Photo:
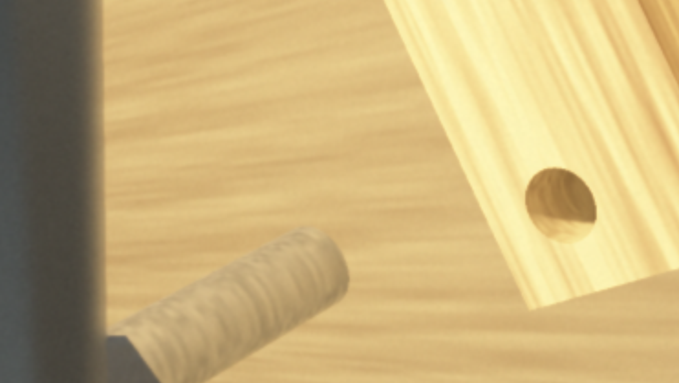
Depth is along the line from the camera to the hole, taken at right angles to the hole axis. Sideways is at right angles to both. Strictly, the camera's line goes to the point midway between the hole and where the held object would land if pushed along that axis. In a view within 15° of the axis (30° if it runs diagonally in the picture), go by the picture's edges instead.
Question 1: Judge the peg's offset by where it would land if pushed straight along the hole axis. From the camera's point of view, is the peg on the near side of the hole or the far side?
The far side.
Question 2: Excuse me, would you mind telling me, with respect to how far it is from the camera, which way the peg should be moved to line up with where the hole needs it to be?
Nearer the camera
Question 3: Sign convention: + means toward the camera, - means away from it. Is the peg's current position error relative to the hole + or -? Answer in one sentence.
The error is -.
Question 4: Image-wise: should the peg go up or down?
Down
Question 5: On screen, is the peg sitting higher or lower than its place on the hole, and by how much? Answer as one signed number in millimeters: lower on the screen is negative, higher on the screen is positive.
+5.5 mm
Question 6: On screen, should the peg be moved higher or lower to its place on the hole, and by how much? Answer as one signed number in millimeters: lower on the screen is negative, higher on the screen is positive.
-5.5 mm
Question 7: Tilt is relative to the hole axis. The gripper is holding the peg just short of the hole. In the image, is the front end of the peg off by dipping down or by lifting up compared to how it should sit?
up
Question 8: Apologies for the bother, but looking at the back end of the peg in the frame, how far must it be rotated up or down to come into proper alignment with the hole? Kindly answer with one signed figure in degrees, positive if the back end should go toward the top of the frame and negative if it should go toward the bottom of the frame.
+2.0°
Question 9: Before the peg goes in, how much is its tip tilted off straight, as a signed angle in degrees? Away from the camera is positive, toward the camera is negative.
+1.6°
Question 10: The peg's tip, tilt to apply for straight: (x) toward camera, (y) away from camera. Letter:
x
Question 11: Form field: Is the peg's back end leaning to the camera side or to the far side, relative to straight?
The back end leans 1.6° to the camera side.
